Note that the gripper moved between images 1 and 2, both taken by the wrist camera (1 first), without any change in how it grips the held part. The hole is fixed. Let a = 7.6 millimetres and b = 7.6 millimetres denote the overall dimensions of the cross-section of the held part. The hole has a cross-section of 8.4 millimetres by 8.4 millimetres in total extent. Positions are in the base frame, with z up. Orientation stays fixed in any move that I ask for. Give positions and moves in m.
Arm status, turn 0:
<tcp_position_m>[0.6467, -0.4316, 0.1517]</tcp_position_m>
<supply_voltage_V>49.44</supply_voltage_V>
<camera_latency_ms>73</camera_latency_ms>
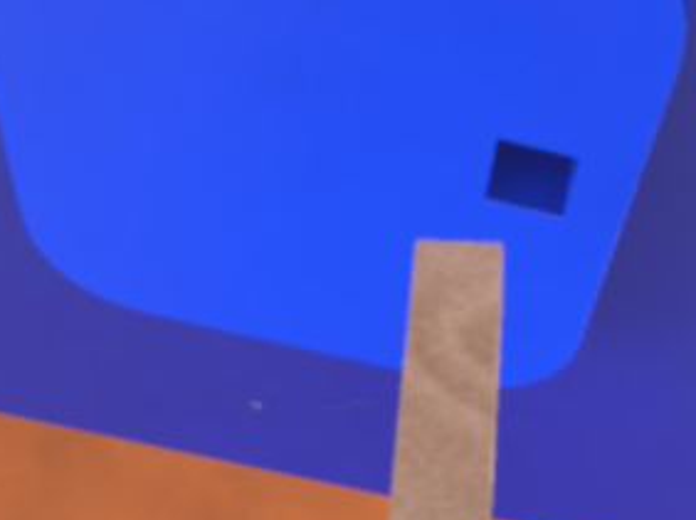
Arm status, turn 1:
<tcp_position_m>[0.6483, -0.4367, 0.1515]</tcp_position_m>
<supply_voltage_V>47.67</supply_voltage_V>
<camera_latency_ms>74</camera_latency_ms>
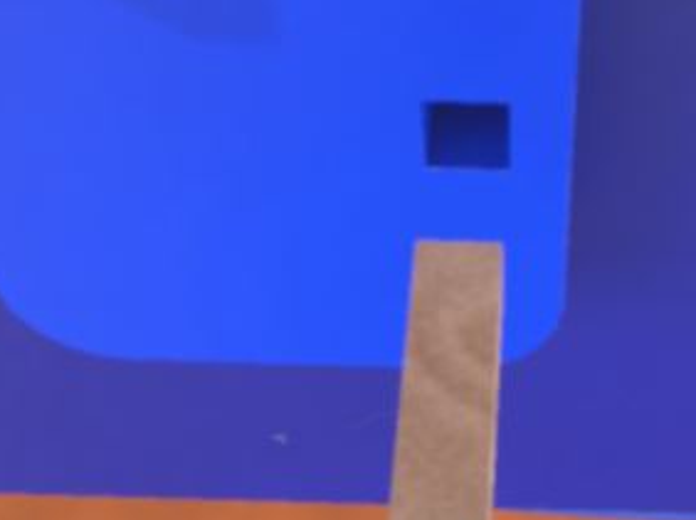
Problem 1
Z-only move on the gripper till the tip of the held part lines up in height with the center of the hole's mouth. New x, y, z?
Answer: [0.6483, -0.4367, 0.1345]

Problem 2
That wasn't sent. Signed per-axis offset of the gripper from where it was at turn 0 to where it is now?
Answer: [0.0016, -0.0051, -0.0002]

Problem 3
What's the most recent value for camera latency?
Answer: 74 ms

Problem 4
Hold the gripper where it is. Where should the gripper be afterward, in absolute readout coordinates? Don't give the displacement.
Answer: [0.6483, -0.4367, 0.1515]
